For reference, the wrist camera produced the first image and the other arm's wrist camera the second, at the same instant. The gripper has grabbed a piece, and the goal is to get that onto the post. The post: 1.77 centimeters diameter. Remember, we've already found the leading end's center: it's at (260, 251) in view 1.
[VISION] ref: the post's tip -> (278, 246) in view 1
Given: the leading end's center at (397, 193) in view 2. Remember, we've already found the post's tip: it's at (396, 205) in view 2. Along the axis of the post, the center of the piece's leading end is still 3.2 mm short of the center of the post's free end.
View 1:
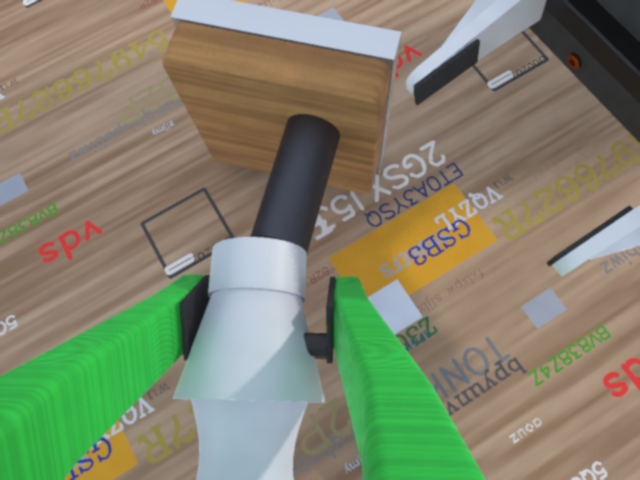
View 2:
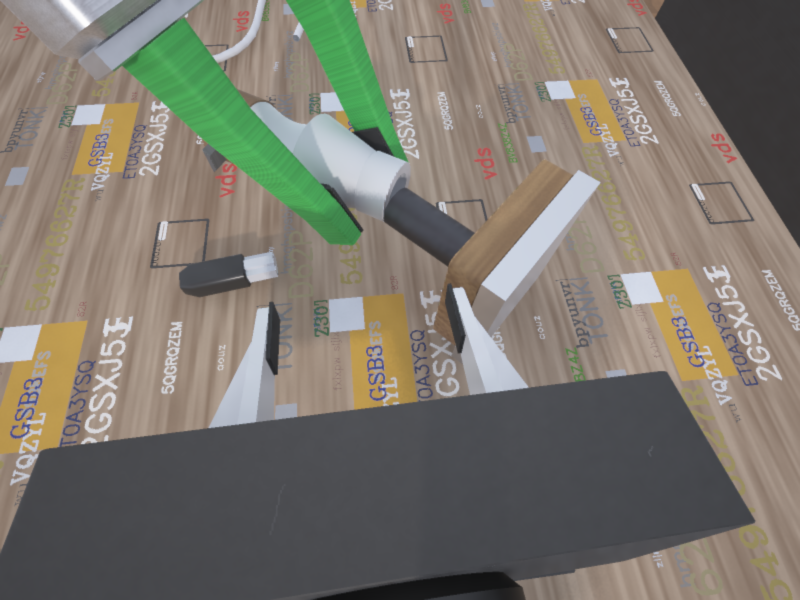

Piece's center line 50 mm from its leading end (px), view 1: (248, 432)
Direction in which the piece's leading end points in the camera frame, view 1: [0.02, -0.96, 0.30]
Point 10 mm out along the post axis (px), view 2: (379, 194)
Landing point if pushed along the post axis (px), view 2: (403, 197)
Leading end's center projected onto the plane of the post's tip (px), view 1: (263, 241)
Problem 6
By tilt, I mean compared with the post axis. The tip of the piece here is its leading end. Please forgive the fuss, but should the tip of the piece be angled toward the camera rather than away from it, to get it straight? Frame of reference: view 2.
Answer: Yes
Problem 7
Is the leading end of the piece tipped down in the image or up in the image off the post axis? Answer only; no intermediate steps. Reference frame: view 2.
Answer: Up
